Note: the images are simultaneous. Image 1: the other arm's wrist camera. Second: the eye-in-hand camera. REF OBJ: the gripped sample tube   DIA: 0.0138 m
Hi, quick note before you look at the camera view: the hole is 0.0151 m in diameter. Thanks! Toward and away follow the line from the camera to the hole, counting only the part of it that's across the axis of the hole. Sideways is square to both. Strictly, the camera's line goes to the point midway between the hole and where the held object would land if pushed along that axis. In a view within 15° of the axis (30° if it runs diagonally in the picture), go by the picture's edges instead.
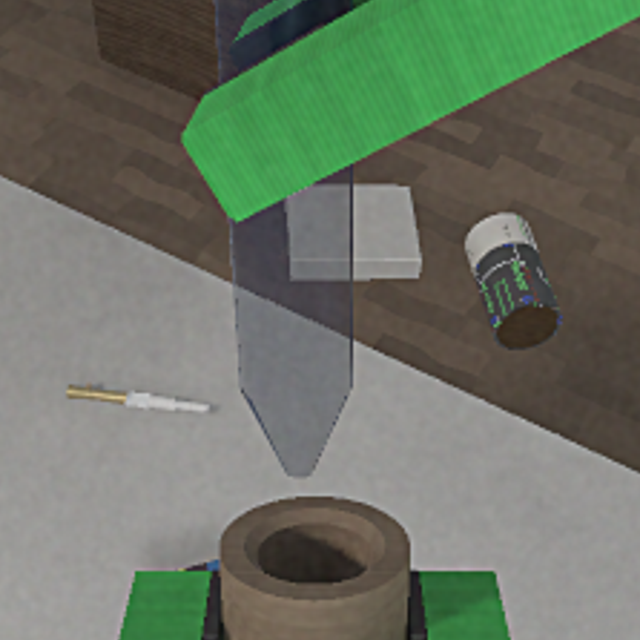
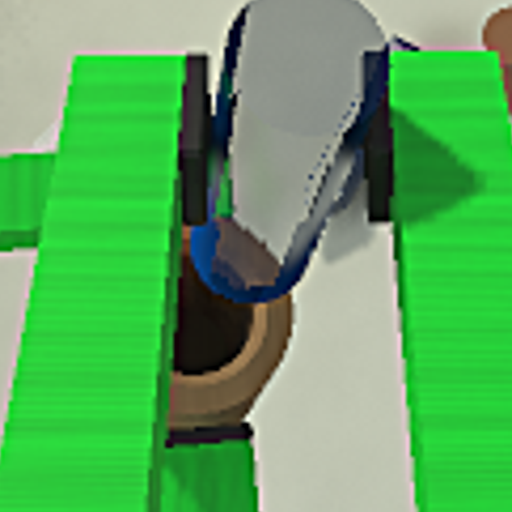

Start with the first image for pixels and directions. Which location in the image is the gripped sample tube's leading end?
(299, 471)
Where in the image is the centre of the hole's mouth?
(314, 544)
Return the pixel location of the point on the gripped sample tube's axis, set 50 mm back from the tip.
(285, 47)
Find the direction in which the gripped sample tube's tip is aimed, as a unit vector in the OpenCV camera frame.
[0.02, 0.85, 0.53]
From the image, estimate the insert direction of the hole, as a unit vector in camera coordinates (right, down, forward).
[0.00, 0.86, 0.51]
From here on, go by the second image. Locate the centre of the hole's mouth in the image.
(195, 310)
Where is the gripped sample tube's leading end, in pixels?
(241, 274)
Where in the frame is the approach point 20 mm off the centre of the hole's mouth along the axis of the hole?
(212, 264)
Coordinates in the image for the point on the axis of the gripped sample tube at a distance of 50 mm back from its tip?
(290, 115)
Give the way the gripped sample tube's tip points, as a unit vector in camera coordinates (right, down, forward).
[-0.12, 0.48, 0.87]
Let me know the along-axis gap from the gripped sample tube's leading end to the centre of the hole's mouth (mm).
7.8 mm
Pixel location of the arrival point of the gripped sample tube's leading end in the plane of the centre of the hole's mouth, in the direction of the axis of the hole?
(234, 291)
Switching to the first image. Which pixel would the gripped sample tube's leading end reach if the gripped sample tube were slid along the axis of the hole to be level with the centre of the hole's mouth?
(300, 523)
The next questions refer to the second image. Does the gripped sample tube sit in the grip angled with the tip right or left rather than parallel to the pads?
Left
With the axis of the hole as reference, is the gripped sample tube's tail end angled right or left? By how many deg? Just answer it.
Left, 2°
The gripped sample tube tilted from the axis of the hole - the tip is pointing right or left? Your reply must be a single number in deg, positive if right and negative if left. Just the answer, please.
2
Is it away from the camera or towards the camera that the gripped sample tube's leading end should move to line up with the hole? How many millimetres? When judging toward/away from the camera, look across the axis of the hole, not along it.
Towards, 4.0 mm
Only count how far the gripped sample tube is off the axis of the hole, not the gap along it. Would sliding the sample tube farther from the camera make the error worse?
Yes
